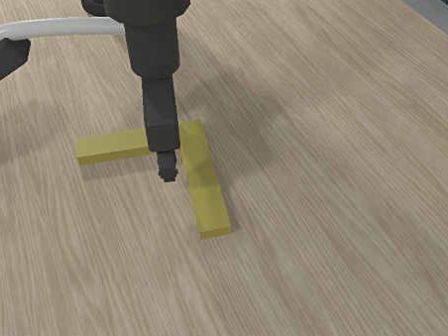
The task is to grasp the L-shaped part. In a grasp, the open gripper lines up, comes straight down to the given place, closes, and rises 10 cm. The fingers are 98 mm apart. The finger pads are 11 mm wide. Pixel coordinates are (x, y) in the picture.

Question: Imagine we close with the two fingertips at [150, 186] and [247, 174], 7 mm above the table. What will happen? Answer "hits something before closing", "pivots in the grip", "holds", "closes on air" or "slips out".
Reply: holds
